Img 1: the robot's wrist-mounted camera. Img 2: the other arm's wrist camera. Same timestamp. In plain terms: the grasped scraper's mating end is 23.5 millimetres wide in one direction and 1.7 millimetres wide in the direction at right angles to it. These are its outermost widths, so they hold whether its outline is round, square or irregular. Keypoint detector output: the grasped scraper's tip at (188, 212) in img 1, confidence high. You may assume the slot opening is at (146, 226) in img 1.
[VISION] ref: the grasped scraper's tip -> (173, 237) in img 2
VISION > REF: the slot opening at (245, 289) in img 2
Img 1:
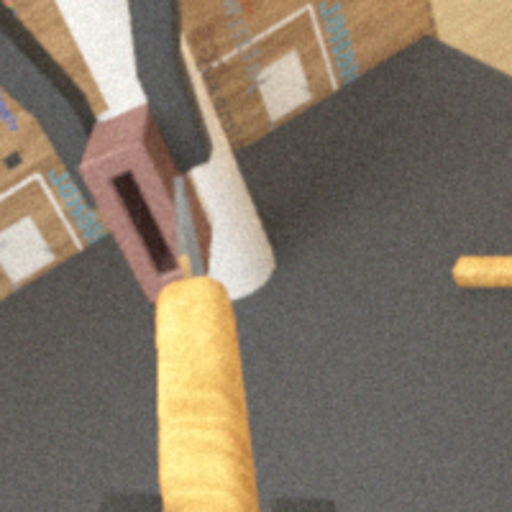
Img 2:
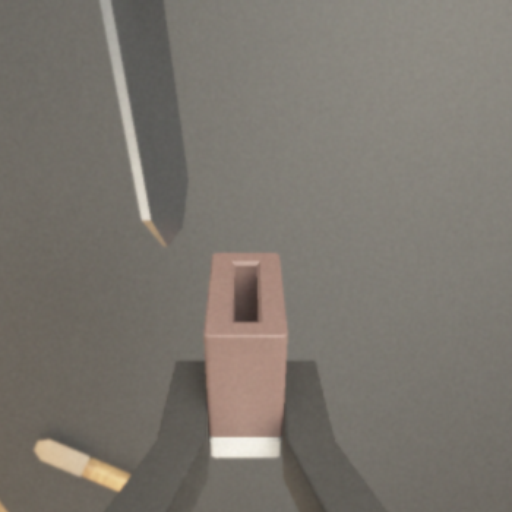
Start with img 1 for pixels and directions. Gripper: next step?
Swing the grasped scraper's tail end 5.2° to the left, pivoting on its leading end. Roll it 12.4° anticlockwise, as seen from its tail end. Move the grasped scraper 0.0092 m to the left and 0.0127 m away from the viewer. Then guide it straight in.
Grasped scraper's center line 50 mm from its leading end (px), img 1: (197, 325)
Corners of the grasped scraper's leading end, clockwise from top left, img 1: (182, 192), (185, 191), (195, 232), (191, 233)
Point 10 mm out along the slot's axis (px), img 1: (142, 245)
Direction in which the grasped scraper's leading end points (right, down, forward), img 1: [-0.07, -0.66, 0.75]
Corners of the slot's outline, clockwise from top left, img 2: (234, 262), (256, 262), (258, 320), (232, 320)
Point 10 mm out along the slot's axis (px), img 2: (245, 248)
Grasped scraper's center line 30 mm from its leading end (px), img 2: (147, 75)
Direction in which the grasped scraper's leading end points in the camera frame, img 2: [0.09, 0.82, 0.56]
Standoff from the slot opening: 0.0148 m
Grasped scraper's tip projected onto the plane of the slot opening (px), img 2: (178, 300)
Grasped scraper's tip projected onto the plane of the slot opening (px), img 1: (192, 185)
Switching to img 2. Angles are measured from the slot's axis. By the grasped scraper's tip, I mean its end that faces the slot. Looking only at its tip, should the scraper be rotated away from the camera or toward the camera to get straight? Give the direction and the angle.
Away from the camera, 2.3°
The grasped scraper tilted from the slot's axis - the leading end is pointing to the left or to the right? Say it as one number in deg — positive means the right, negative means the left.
+4.8
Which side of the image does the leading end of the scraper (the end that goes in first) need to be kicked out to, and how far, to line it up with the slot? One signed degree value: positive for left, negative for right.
4.8°
